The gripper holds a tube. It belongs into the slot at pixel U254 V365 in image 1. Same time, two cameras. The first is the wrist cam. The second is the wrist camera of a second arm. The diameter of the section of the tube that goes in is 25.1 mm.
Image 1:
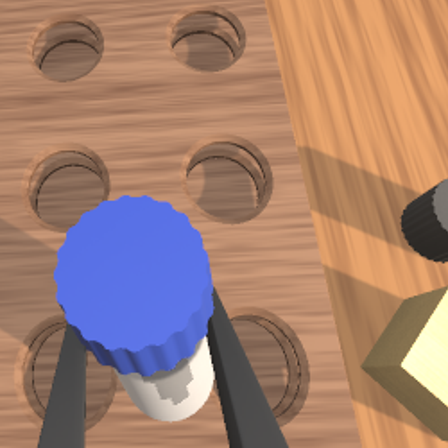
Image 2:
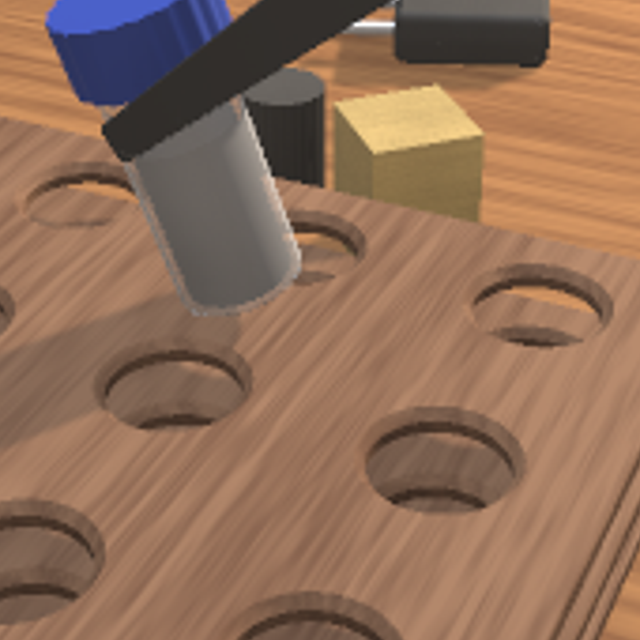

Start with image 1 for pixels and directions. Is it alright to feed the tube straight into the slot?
Not yet. Swing the tube's tail end 7 degrees right and 16 degrees toward the bottom of the picture, pivoting on its tip. Shift the tube 23.9 mm right and 0.6 mm toward the top of the picture. Then slide it straight in.
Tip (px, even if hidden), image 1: [167, 367]
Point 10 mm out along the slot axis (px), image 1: [259, 365]
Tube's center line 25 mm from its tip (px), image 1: [155, 334]
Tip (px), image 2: [242, 281]
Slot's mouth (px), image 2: [296, 245]
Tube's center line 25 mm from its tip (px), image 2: [200, 174]
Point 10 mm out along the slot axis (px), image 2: [295, 204]
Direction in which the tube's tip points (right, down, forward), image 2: [0.31, 0.80, 0.51]
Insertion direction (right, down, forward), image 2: [0.02, 0.83, 0.55]
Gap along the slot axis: 5.1 mm
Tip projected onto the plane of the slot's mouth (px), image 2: [243, 303]
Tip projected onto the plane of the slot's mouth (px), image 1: [167, 368]
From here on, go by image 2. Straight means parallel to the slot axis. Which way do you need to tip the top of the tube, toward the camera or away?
toward
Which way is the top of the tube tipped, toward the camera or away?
away
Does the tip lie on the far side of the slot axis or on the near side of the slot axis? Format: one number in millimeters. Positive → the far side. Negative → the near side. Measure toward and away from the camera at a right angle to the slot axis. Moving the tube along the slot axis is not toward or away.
-21.2
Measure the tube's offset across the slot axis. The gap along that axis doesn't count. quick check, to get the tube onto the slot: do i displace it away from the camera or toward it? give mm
away from the camera, 21.2 mm
